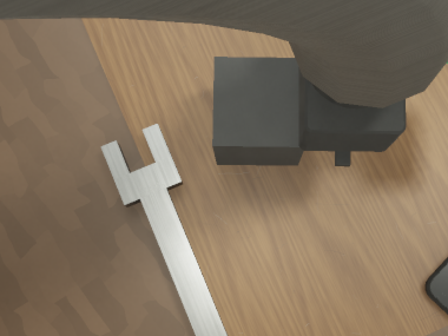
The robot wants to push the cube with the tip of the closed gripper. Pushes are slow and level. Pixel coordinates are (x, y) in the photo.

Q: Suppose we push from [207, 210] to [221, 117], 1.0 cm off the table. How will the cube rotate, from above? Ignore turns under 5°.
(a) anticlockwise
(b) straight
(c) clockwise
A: c

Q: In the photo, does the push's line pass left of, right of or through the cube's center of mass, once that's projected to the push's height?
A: Left of it

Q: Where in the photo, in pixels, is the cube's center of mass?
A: [258, 114]

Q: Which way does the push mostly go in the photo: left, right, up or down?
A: up
